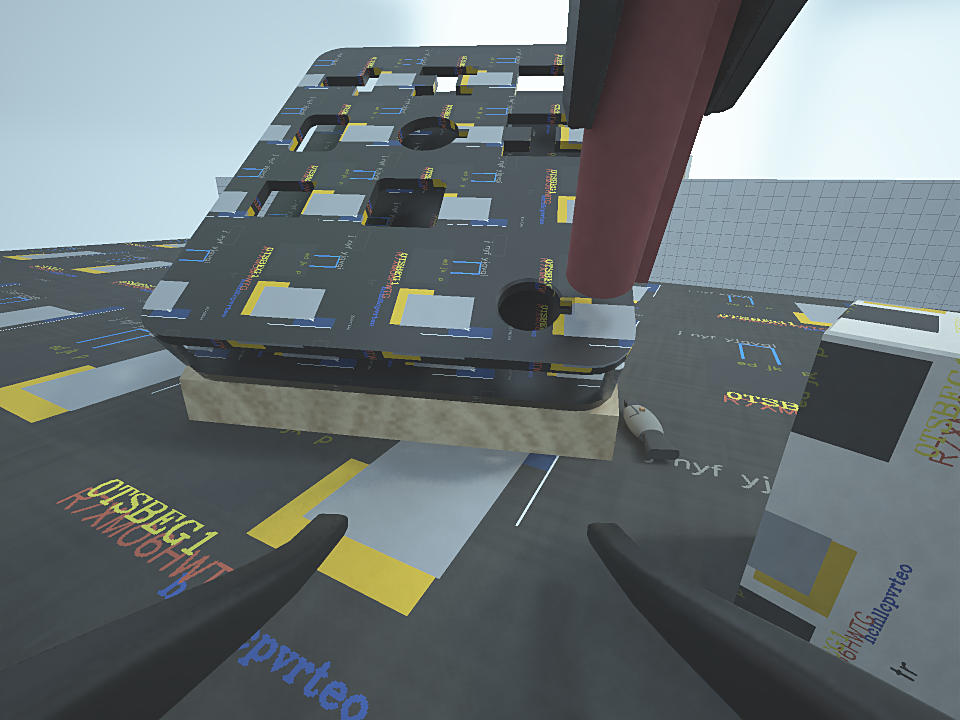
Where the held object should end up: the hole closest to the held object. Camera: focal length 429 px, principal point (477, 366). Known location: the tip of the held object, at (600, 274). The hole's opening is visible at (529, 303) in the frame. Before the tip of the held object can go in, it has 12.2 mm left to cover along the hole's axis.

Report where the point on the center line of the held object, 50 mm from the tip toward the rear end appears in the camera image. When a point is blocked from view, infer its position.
(635, 107)
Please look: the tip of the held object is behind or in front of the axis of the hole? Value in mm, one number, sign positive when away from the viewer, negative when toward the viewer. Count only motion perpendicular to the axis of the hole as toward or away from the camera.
5
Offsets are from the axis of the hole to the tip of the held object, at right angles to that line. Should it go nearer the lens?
Yes
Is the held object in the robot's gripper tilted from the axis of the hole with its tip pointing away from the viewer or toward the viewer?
toward
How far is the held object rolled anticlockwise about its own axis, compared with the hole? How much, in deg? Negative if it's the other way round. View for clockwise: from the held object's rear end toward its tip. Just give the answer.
-1.5
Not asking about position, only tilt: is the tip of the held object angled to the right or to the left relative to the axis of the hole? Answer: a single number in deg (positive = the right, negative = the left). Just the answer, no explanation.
1.3
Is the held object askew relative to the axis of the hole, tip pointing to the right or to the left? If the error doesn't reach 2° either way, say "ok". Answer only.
ok
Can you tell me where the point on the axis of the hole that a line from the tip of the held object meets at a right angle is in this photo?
(531, 278)
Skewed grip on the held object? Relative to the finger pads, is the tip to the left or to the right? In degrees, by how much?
right, 0.2°
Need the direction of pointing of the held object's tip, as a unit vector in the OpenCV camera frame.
[0.07, 0.59, 0.80]
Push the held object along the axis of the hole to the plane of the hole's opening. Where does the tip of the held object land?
(594, 300)
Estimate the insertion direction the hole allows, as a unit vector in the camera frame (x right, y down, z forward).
[0.06, 0.54, 0.84]
